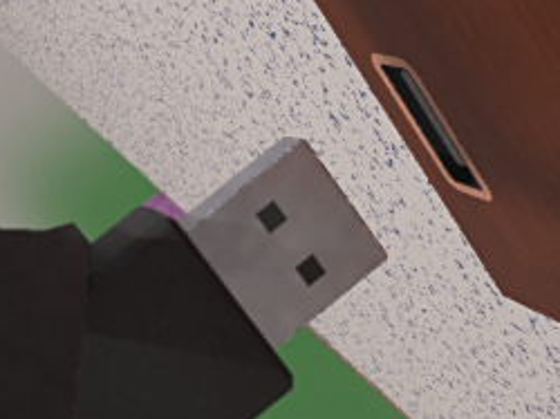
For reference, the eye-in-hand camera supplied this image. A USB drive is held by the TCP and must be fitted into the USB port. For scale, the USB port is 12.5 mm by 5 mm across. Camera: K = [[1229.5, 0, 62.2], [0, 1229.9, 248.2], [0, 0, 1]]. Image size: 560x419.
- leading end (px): (337, 195)
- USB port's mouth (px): (431, 127)
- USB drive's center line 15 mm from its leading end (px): (189, 313)
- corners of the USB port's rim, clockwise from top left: (378, 62), (408, 68), (485, 192), (452, 180)
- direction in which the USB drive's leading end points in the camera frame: [0.78, -0.62, 0.04]
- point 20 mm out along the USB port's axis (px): (238, 281)
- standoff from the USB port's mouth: 9.9 mm
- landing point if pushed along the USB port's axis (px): (434, 117)
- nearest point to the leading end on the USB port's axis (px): (336, 203)
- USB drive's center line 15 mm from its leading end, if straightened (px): (189, 314)
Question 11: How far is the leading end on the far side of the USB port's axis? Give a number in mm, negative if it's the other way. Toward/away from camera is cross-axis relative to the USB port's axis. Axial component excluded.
-2.1
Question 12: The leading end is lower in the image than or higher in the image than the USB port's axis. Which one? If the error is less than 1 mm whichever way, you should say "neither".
neither
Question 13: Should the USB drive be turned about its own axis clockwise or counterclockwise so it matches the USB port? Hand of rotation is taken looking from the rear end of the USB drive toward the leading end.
clockwise
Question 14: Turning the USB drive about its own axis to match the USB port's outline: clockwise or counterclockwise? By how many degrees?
7° clockwise
